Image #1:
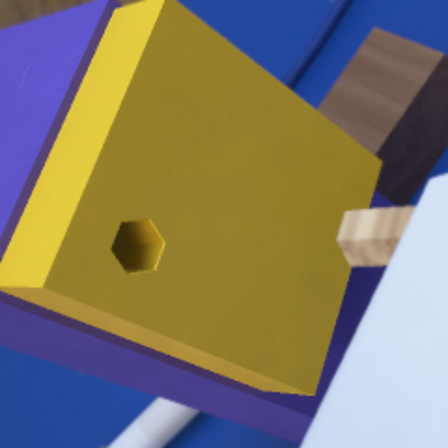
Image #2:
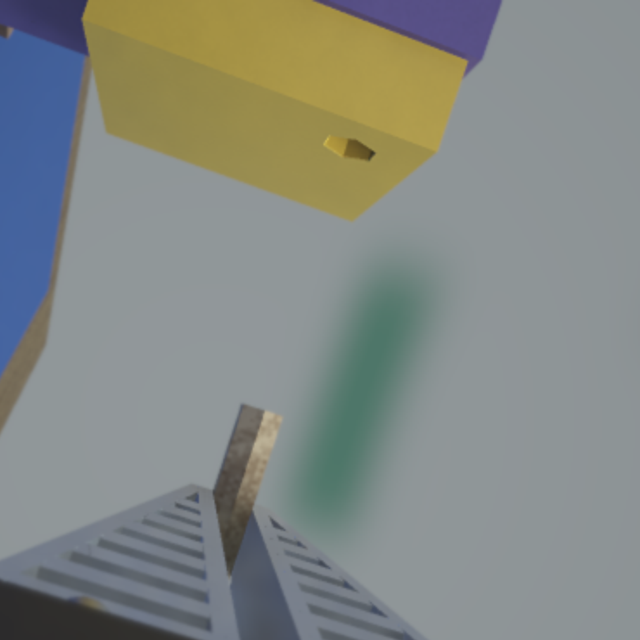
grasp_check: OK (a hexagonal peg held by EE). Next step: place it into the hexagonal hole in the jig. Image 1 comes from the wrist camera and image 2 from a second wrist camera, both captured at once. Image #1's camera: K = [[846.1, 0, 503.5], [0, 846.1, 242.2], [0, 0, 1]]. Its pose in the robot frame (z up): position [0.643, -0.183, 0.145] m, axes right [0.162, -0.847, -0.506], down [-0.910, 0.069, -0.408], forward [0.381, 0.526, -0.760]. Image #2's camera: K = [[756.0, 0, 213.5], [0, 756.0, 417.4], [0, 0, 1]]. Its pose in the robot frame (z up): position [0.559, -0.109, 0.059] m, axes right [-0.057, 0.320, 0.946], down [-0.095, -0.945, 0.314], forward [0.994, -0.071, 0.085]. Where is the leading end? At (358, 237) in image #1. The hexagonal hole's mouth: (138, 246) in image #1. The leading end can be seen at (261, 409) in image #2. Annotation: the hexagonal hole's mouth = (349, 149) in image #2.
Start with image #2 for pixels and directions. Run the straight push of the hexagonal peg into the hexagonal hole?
Yes. It's lined up and straight, so guide it straight in.
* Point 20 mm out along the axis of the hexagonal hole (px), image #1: (227, 243)
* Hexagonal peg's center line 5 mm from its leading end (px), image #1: (389, 235)
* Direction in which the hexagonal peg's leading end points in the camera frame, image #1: [-0.83, 0.02, 0.55]
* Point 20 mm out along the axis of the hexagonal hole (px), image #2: (309, 268)
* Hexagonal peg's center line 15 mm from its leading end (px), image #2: (232, 498)
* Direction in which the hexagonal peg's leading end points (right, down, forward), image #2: [0.31, -0.95, -0.02]
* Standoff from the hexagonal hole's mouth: 44 mm
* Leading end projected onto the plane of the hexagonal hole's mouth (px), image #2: (349, 149)
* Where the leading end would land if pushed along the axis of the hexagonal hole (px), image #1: (139, 245)
